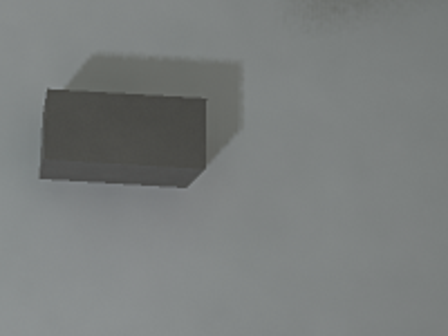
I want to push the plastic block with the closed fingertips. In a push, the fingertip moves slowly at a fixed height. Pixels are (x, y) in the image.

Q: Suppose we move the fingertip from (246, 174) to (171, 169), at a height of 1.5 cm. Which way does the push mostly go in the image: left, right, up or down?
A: left

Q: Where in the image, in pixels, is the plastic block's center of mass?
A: (119, 140)

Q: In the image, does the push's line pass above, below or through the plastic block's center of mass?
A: Below it

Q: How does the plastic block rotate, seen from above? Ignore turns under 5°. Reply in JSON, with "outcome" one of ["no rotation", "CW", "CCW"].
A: {"outcome": "CW"}
